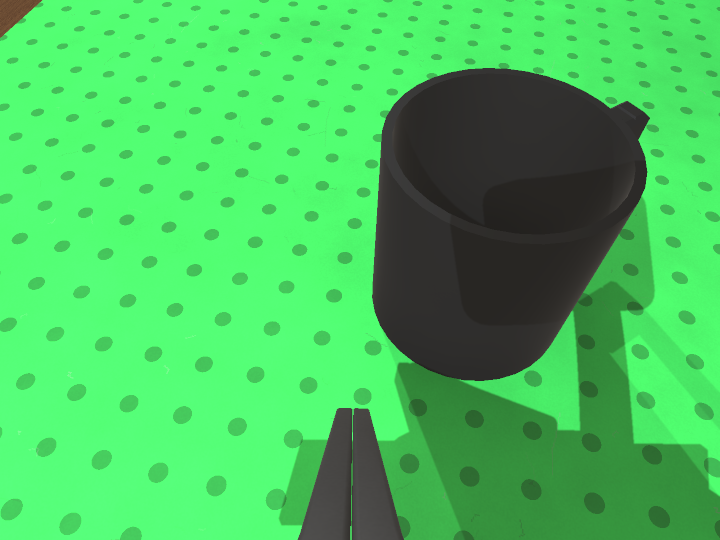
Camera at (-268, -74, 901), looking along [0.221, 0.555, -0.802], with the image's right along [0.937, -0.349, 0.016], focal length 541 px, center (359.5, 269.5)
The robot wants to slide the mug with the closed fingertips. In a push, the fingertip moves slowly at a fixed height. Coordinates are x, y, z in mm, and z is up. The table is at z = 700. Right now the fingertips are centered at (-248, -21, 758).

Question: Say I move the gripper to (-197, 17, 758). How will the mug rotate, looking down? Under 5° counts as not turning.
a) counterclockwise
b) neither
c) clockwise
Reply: b

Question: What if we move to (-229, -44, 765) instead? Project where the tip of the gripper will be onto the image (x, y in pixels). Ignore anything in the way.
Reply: (457, 465)
